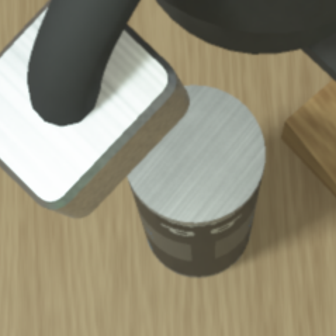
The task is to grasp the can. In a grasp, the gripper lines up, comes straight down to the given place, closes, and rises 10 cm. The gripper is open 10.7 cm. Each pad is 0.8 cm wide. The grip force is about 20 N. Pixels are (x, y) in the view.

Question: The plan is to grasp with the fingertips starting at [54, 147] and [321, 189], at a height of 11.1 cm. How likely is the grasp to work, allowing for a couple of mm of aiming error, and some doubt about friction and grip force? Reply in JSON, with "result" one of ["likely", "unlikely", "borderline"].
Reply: {"result": "likely"}
